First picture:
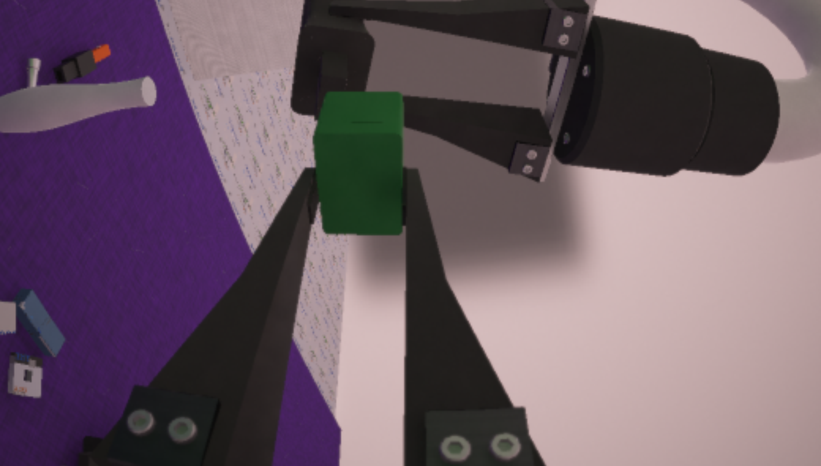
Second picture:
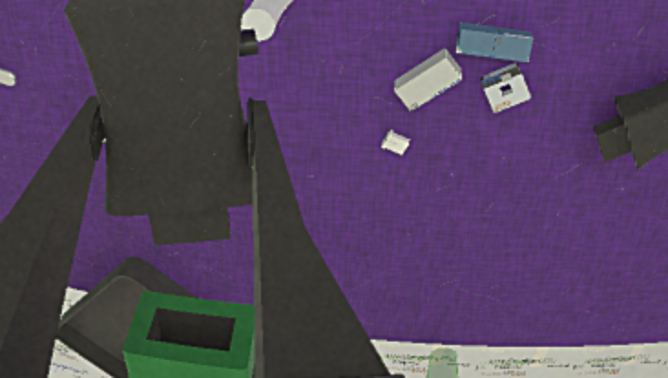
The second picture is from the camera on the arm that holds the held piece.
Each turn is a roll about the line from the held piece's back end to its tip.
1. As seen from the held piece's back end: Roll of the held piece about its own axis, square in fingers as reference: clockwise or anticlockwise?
Anticlockwise

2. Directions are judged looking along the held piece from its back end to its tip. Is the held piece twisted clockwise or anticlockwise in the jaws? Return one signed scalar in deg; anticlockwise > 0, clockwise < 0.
+3
